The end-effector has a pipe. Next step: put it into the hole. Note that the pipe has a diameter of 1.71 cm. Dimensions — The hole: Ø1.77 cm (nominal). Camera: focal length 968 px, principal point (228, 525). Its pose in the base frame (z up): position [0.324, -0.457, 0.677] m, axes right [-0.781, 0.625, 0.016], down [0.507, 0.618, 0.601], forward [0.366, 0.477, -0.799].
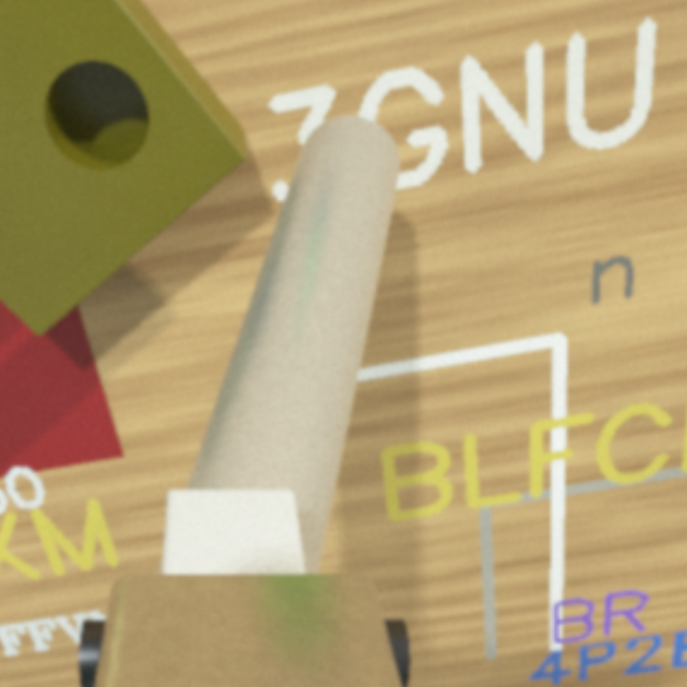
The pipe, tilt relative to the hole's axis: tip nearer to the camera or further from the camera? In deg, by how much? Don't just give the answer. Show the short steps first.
Tip at (349, 165)
50 mm back along its center line: (298, 351)
If it were straight, that would be at (394, 284)
The difference has a component of 71.6 px further from the camera
At about 7.03 px/mm, that's 71.6 / 7.03 = 10.2 mm
Its rear end leans asin(10.2 / 50) = 12° that way, so its tip points nearer to the camera
Final answer: Nearer, 12°

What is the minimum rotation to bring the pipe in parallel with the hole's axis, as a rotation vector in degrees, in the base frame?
[1, -18, 0]

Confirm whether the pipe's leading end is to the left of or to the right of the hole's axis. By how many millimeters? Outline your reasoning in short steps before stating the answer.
Tip at (349, 165), hole at (97, 117)
Gap along the axis ≈ 5.4 mm
Pushed straight in, it lands at (345, 155)
Its miss has a component of 247.1 px to the right
Scale that way ≈ 5.85 px/mm
Offset = 247.1 / 5.85 = 42.2 mm
Final answer: Right, 42.2 mm

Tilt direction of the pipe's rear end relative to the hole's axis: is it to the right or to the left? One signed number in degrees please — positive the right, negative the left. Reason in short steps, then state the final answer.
Tip at (349, 165)
50 mm back along its center line: (298, 351)
If it were straight, that would be at (394, 284)
The difference has a component of 90.8 px to the left
At about 7.6 px/mm, that's 90.8 / 7.6 = 11.9 mm
Its rear end leans asin(11.9 / 50) = 14° that way, so its tip points to the right
Final answer: -14

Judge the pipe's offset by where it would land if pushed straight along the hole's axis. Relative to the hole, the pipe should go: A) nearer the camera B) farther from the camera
A

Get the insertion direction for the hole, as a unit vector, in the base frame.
[0.00, 0.00, -1.00]

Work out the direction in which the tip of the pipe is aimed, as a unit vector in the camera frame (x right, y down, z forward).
[0.22, -0.74, 0.63]

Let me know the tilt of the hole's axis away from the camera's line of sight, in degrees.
15°
